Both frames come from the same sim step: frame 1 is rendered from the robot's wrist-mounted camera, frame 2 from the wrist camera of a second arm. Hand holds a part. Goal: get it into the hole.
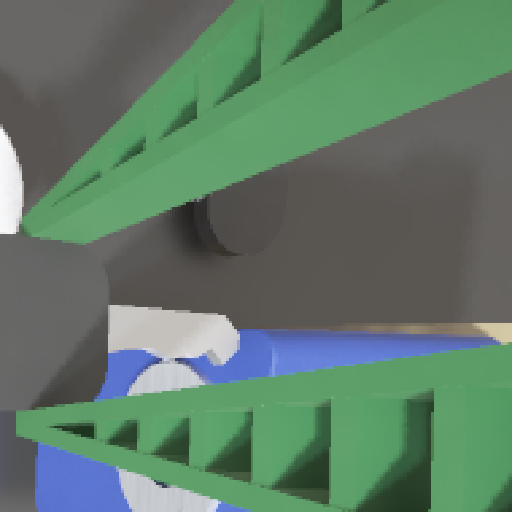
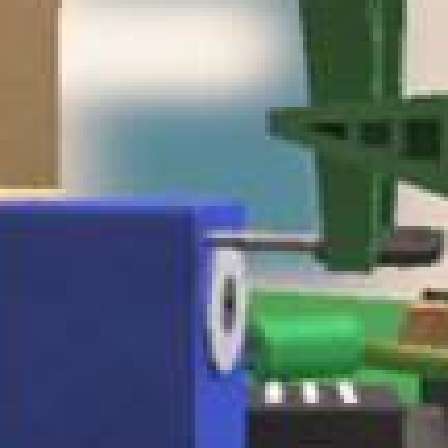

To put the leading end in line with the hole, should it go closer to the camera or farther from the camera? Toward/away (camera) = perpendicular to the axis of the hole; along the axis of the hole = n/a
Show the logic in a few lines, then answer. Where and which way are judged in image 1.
Image 1: leading end at [234, 342], hole at [164, 449]
Image 2: leading end at [206, 239], hole at [229, 304]
Let g be the gap along the axis, d the offset away from image 1's camera, and s the offset downward in image 1
s ≈ -18.3 mm
In image 1 it looks -11.2 mm out along the axis: 0.81 g + 0.59 d + 0.04 s = -11.2
In image 2 it looks -13.8 mm across the axis (down is positive): 0.98 d - 0.21 s = -13.8
Solving: g = 0.2 mm, d = -18.0 mm
=> farther
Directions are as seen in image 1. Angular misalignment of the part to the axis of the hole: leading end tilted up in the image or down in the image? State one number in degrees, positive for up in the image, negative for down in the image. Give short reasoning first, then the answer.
Leading end at [234, 342]
30 mm back along its center line: [72, 329]
If it were straight, that would be at [73, 338]
The difference has a component of 9.5 px up in the image
At about 6.7 px/mm, that's 9.5 / 6.7 = 1.4 mm
Its back end leans asin(1.4 / 30) = 3° that way, so its leading end points down in the image
=> -3
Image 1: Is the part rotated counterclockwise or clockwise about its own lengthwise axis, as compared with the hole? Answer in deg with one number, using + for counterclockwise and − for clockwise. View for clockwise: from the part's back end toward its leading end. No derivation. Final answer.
8
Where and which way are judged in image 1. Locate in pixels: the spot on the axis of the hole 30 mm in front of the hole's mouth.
[18, 452]
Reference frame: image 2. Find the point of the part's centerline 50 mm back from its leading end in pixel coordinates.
[443, 246]
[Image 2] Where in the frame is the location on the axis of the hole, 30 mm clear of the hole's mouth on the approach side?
[357, 308]
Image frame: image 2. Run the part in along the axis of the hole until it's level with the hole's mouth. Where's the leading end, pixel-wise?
[205, 239]
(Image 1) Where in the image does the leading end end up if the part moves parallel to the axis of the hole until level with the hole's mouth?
[235, 342]
